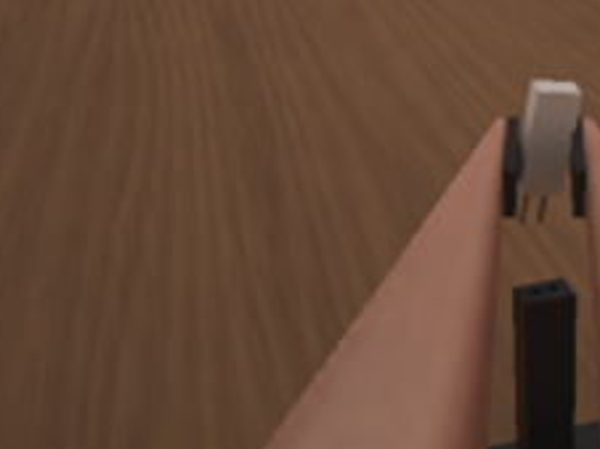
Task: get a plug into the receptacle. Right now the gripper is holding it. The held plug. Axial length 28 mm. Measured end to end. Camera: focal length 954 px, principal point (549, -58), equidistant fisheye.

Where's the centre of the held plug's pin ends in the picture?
(530, 222)

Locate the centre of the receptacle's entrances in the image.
(544, 289)

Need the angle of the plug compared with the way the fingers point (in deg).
89 degrees

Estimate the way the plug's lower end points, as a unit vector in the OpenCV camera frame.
[-0.17, 0.96, 0.23]

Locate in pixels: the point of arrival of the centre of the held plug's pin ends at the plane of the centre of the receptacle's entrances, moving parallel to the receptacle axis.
(530, 267)

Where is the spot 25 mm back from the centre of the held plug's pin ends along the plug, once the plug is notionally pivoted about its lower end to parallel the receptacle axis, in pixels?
(528, 97)

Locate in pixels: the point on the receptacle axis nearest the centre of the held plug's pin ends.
(544, 243)

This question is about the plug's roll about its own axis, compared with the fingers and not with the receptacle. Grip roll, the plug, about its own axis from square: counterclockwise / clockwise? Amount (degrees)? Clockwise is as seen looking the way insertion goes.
Can't tell exactly from this view: somewhere between 5 degrees clockwise and 37 degrees counterclockwise. I'd look again from closer, or from another side.

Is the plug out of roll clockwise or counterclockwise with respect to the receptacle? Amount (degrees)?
Unclear from this view: somewhere between 32 degrees clockwise and 11 degrees counterclockwise. I'd look again from closer, or from another side.

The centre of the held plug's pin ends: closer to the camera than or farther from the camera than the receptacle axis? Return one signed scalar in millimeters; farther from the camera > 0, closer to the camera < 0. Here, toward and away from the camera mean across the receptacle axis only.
8

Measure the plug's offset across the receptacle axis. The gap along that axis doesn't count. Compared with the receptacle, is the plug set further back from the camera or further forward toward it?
Further back

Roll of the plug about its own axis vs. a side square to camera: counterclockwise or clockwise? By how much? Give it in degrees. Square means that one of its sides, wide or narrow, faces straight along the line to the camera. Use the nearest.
Unclear from this view: probably between 2 degrees clockwise and 41 degrees counterclockwise. A closer look or another angle would help.
